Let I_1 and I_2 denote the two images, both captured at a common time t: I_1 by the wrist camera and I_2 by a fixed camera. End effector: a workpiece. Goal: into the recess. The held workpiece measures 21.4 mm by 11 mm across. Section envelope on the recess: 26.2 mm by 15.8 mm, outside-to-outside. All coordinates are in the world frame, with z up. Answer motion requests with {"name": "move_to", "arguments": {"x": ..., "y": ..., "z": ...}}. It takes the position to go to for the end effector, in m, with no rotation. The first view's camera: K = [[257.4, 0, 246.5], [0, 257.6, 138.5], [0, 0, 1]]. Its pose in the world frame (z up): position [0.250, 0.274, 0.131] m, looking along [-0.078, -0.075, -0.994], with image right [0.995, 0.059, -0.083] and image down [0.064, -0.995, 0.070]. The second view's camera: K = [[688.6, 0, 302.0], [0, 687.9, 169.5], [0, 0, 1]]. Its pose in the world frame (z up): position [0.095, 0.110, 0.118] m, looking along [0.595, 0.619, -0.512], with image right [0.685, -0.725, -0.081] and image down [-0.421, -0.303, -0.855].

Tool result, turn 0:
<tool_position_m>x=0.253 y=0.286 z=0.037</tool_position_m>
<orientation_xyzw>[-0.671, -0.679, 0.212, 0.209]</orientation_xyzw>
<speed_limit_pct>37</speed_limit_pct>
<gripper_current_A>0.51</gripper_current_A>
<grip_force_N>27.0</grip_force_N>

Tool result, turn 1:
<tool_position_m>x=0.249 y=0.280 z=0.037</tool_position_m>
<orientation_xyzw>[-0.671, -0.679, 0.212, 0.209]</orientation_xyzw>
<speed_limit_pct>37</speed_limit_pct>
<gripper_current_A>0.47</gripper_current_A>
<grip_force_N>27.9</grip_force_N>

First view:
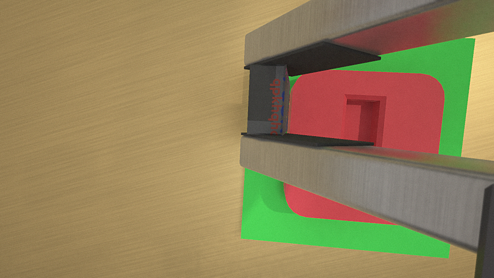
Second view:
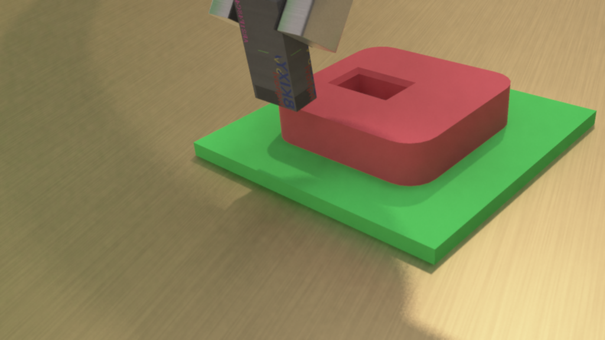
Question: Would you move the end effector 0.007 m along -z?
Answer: {"name": "move_to", "arguments": {"x": 0.249, "y": 0.280, "z": 0.030}}
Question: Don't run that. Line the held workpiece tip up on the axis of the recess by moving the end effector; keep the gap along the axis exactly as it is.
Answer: {"name": "move_to", "arguments": {"x": 0.291, "y": 0.273, "z": 0.037}}
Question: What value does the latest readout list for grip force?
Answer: 27.9 N
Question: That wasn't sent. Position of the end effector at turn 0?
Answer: x=0.253 y=0.286 z=0.037
